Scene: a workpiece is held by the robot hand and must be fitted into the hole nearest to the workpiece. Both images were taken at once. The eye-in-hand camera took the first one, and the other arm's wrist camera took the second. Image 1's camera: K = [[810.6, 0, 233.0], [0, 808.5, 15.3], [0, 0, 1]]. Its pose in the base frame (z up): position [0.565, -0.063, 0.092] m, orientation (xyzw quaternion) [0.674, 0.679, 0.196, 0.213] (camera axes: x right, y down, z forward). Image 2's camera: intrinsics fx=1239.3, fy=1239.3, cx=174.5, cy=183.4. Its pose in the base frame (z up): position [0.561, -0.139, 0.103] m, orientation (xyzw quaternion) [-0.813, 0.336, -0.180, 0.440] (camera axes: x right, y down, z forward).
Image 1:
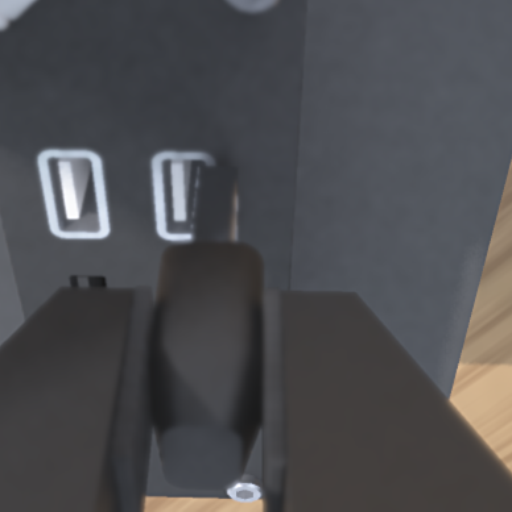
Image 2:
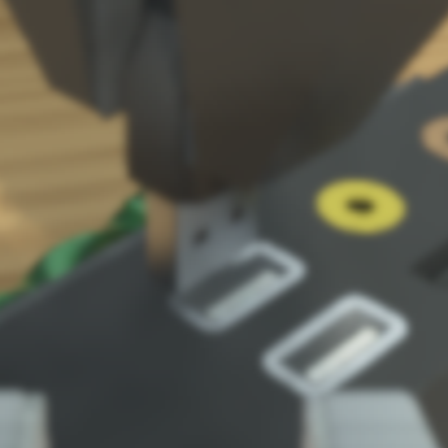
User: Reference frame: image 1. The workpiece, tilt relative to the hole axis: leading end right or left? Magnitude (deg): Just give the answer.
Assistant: 0 degrees
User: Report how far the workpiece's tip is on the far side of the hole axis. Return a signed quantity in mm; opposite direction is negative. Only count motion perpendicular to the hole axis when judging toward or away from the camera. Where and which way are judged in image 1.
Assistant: -1.2
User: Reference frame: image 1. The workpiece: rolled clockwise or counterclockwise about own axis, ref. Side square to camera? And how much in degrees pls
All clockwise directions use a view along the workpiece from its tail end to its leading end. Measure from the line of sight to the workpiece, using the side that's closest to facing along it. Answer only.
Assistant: counterclockwise, 3 degrees
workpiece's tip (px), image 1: [218, 202]
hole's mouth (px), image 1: [185, 197]
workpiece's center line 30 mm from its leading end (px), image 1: [202, 457]
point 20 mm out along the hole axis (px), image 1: [170, 347]
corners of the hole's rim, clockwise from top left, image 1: [160, 158], [206, 159], [208, 234], [166, 233]
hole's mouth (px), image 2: [236, 285]
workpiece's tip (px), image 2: [203, 261]
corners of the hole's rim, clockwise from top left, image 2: [175, 301], [258, 249], [295, 269], [212, 324]
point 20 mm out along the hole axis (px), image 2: [241, 119]
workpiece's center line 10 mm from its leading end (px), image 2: [203, 182]
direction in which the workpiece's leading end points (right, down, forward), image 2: [0.01, 0.83, 0.56]
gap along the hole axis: 1.5 mm
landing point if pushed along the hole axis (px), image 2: [203, 272]
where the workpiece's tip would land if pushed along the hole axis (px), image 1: [218, 192]
